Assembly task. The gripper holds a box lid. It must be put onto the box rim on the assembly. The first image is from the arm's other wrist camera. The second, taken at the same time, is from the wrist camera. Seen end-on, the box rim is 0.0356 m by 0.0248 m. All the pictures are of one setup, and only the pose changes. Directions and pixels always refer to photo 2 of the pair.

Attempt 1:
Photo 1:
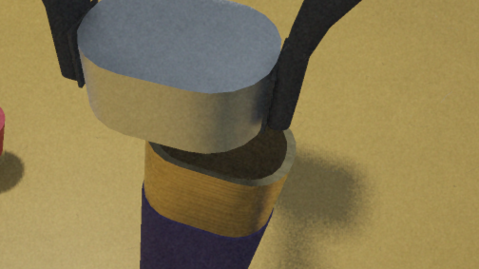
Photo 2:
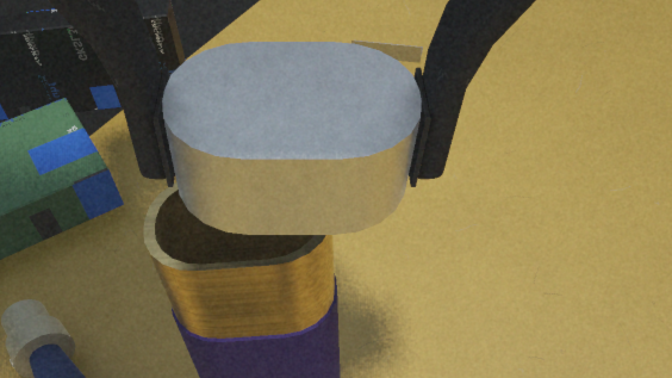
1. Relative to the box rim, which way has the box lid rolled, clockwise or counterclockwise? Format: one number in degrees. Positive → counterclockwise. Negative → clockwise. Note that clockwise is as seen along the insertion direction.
-2
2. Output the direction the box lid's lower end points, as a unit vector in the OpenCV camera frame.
[0.00, 0.56, 0.83]

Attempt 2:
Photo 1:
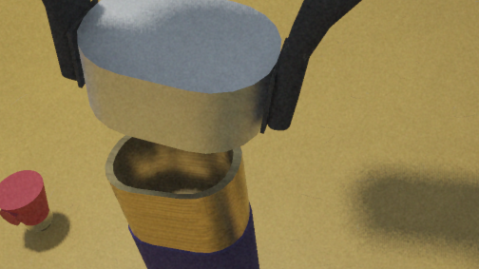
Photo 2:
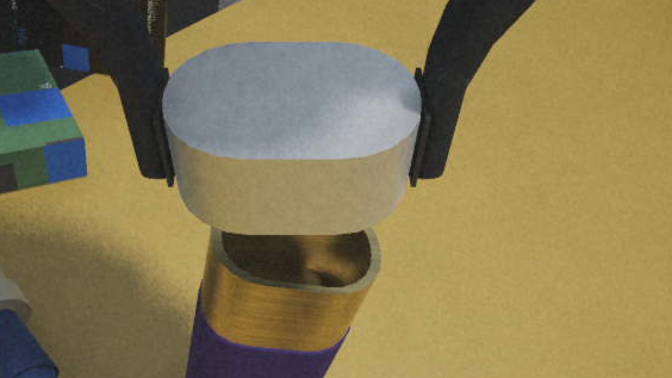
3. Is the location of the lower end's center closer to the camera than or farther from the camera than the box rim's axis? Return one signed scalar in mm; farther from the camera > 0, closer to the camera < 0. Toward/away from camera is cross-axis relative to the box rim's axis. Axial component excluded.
-2.5
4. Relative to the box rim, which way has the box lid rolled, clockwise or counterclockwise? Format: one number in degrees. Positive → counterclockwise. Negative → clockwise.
-1
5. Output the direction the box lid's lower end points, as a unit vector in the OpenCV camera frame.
[0.00, 0.56, 0.83]

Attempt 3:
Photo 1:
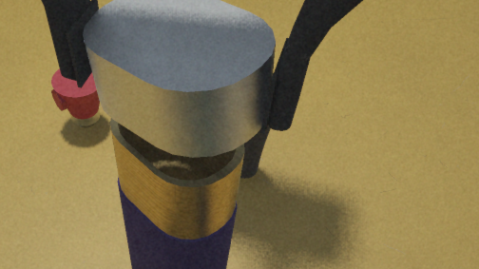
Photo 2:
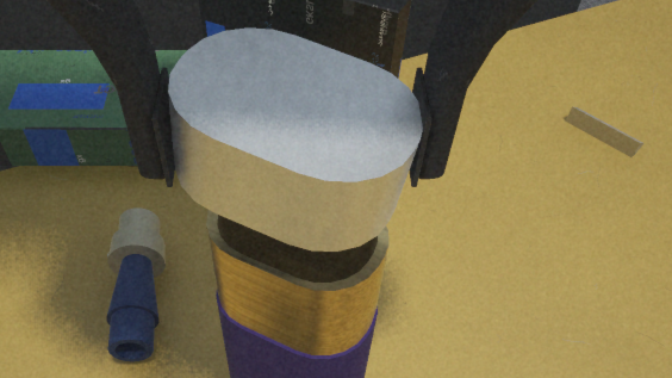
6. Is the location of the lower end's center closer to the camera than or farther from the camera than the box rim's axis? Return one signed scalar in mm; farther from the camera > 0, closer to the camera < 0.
1.2
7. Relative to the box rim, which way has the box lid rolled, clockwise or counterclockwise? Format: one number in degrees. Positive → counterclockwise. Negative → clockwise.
4
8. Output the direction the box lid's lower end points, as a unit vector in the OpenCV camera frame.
[-0.10, 0.53, 0.84]

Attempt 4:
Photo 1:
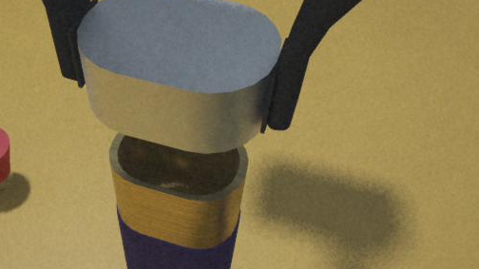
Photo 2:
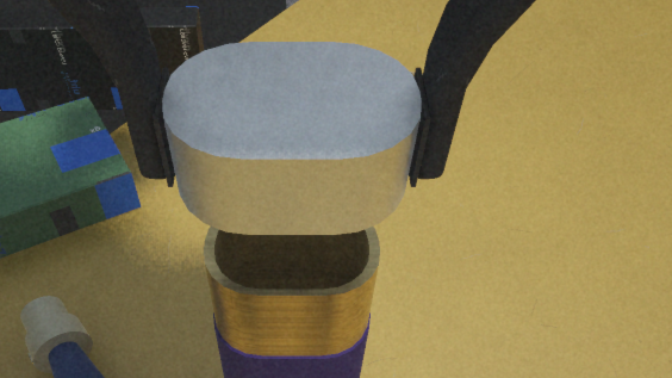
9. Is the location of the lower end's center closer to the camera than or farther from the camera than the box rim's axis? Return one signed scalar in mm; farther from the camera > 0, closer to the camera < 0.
0.0
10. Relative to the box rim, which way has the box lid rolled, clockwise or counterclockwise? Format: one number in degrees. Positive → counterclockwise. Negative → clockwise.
0
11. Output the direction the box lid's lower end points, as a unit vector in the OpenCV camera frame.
[0.00, 0.56, 0.83]

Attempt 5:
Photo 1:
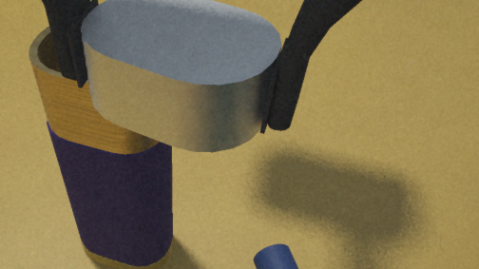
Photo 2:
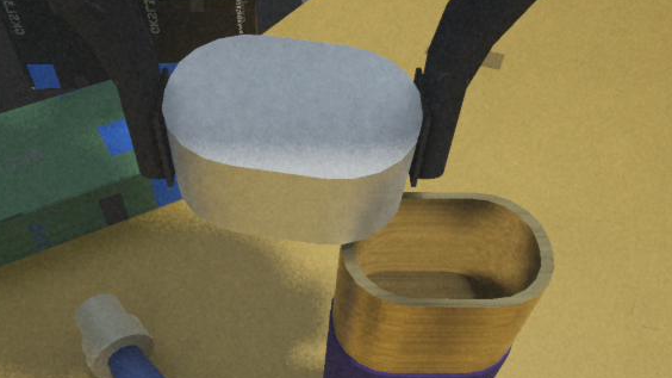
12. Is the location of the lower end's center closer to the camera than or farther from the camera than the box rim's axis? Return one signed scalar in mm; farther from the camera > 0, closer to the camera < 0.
8.7
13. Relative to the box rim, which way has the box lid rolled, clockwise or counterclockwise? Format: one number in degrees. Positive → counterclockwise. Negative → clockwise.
-9
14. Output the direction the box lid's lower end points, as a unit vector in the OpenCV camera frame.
[-0.02, 0.48, 0.87]
